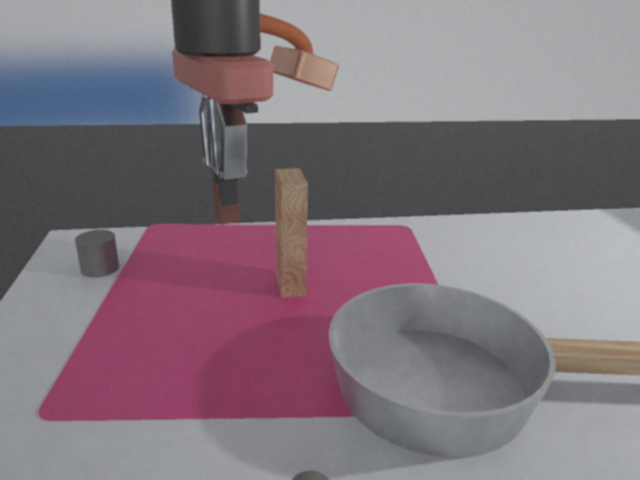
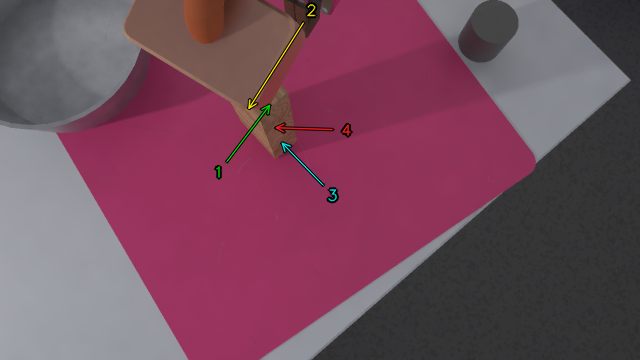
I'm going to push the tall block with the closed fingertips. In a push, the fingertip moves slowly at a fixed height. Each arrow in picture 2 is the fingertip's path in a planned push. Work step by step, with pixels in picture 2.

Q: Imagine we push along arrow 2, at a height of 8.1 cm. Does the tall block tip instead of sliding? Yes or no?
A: Center of mass: [260, 108]
Path: [303, 22] to [248, 108]
The push is 8.1 cm up, and the edge of the base is 1.4 cm past the center of mass.
Tipping takes table friction over about 0.2, and most tables have more.
Answer: Yes
